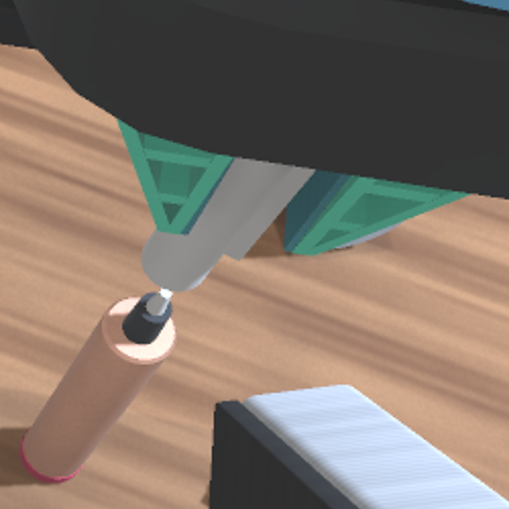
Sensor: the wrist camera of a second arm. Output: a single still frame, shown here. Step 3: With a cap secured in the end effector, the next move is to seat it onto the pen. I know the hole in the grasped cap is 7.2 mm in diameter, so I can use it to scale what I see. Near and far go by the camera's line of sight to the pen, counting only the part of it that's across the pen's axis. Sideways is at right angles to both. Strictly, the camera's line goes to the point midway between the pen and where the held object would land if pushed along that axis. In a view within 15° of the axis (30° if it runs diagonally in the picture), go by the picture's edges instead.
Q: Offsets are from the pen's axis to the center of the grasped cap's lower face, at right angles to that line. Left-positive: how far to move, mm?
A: -1.7 mm
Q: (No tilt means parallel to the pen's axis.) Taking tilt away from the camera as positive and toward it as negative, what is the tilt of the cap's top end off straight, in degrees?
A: -3°
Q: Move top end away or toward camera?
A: away
